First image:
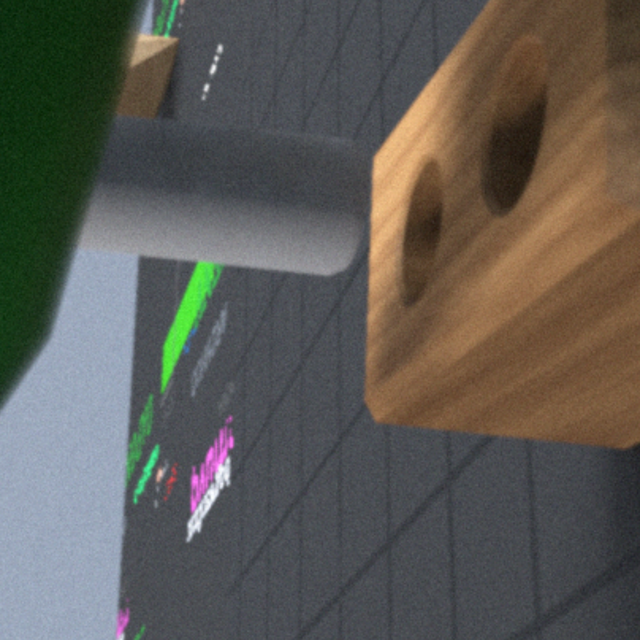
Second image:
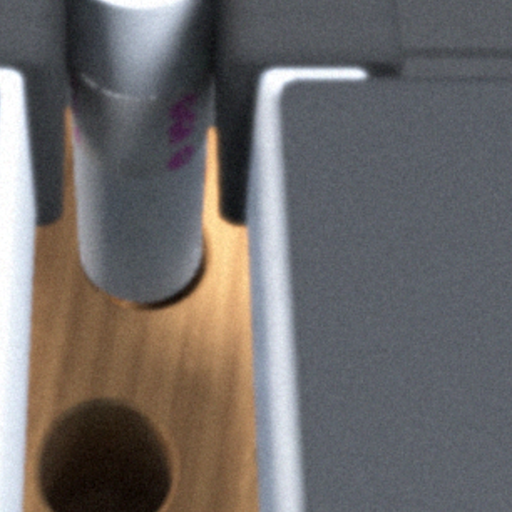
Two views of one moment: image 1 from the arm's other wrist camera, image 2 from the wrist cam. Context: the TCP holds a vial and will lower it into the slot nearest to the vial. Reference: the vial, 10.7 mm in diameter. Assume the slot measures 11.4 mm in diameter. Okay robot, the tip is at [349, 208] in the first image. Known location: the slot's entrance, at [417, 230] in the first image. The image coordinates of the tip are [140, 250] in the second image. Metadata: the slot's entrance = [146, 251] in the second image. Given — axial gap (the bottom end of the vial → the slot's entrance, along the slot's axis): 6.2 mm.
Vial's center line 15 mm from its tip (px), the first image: [157, 188]
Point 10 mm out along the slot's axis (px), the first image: [291, 218]
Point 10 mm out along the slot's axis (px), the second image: [147, 197]
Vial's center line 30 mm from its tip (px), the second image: [140, 65]
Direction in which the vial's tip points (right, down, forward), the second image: [0.00, 0.63, 0.78]
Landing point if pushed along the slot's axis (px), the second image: [140, 283]
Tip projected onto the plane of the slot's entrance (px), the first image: [430, 216]

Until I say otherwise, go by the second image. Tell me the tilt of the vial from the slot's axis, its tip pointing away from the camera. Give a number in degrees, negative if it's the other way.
1

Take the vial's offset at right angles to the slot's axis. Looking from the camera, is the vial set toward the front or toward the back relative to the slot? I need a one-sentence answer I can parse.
It is set toward the front.

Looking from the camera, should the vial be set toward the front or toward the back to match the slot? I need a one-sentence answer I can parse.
It should be set toward the back.

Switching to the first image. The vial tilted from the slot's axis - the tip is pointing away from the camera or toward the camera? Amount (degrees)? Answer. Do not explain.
Away, 1°

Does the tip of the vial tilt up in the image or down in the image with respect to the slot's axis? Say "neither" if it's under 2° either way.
neither
